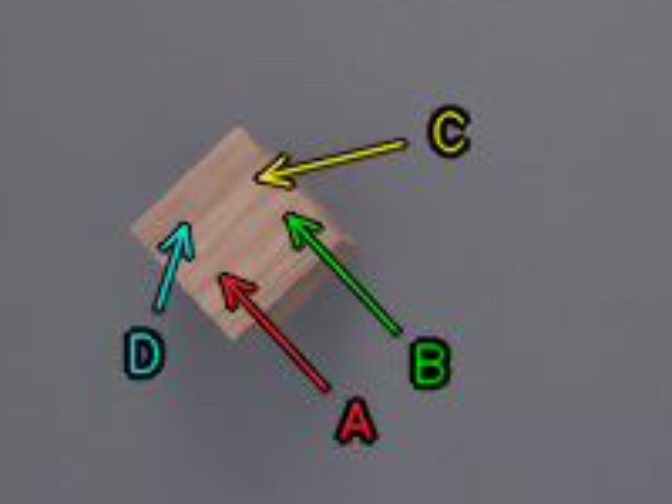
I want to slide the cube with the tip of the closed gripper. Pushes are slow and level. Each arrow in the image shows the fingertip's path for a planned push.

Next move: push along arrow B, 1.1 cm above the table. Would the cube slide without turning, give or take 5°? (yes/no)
no
